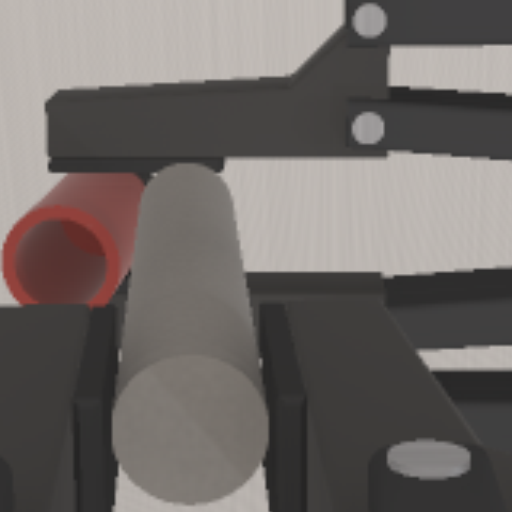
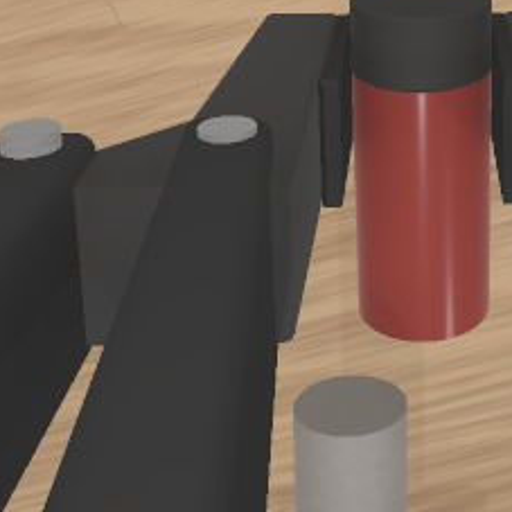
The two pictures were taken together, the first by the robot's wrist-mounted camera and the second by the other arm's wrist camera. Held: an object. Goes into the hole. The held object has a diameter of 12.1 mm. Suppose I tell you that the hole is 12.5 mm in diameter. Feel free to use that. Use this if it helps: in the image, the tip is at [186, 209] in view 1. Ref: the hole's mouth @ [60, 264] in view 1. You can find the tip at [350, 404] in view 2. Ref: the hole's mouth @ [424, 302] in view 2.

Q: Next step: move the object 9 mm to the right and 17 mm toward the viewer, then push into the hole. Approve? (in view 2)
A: No. That move goes the wrong way. Tilt the object's back end 7 deg away from the viewer, pivoting on its tip. Move the object 9 mm to the right and 17 mm away from the viewer. Then guide it straight in.
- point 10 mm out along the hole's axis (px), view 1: [44, 284]
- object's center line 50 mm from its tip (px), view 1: [188, 311]
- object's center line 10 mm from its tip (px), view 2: [351, 490]
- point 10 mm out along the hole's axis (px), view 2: [424, 373]
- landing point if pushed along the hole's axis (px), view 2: [350, 395]
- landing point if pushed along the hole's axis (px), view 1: [187, 207]

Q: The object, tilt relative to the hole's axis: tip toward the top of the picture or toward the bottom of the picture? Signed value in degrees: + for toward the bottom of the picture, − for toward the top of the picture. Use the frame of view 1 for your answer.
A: 1

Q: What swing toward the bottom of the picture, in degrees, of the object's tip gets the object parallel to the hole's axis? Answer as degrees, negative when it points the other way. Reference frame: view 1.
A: -1
